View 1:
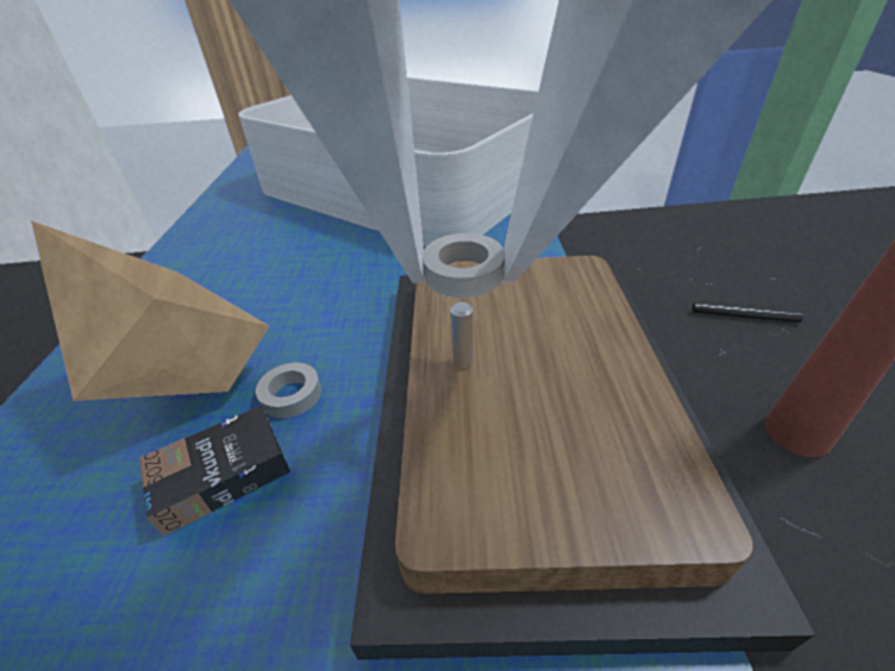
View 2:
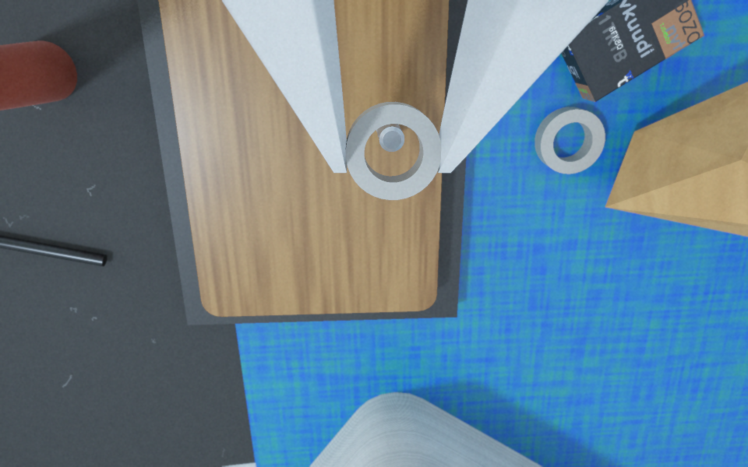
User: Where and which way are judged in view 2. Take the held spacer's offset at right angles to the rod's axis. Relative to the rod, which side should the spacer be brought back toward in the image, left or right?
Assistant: Right

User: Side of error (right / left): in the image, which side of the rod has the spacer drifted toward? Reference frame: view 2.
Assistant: Left
